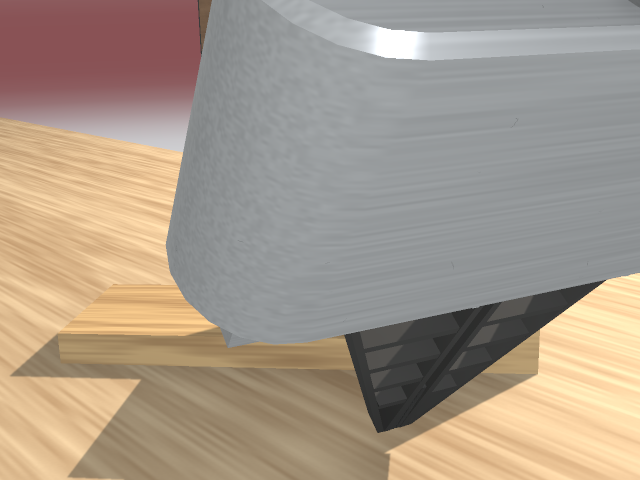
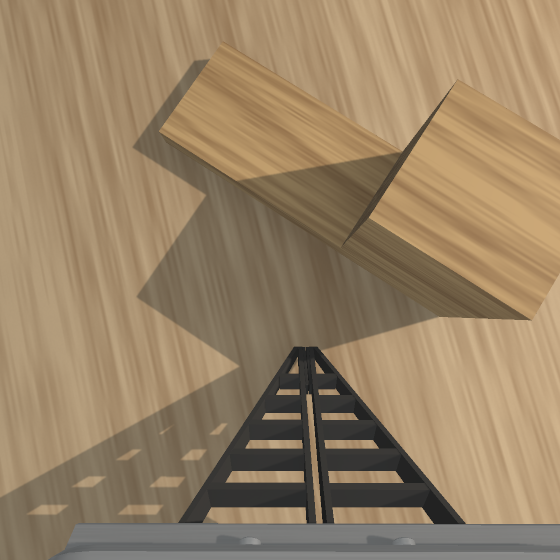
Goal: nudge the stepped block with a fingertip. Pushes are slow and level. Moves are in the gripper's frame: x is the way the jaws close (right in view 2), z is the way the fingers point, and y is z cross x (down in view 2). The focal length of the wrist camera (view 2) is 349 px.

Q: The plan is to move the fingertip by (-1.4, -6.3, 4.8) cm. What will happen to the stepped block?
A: It slides, and turns clockwise by about 10° (seen from above).

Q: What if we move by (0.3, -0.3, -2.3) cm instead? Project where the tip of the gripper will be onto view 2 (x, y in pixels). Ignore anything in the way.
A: (318, 391)
